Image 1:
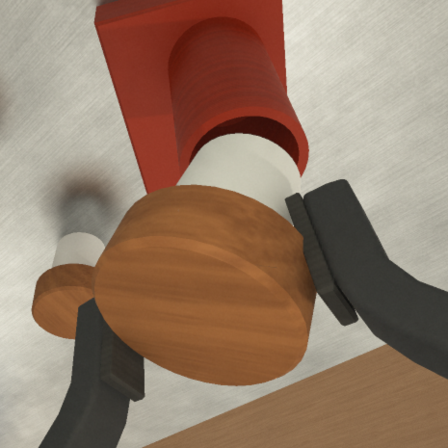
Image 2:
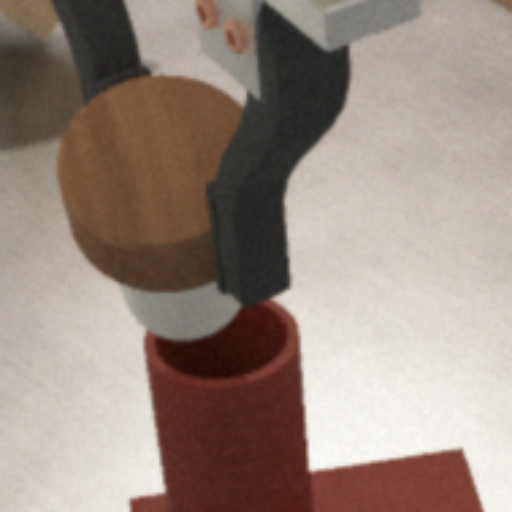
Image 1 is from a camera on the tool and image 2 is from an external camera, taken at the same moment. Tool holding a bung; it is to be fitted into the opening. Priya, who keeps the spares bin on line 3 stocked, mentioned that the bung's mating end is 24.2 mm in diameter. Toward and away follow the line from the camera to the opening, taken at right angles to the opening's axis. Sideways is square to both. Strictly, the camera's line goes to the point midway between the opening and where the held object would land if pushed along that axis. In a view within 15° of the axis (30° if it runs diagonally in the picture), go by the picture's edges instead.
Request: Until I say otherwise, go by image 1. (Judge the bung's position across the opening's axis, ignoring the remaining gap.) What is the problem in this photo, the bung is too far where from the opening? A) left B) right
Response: A
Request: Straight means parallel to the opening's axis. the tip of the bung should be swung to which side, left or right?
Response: left
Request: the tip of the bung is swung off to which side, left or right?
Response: right
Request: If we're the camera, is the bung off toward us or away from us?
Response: toward us
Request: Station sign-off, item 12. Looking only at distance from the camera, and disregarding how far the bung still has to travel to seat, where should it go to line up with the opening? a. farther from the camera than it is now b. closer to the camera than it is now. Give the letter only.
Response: a
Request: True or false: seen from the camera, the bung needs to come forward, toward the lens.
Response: False
